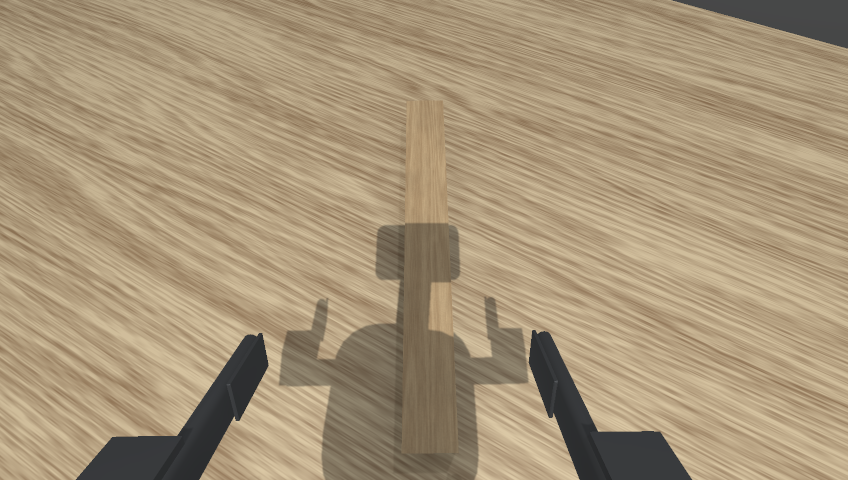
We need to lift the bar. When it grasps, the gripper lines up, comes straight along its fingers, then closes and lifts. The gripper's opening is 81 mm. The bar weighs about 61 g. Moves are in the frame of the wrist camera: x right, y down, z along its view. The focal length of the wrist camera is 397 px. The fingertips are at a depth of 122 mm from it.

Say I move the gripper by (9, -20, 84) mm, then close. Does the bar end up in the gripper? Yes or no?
No
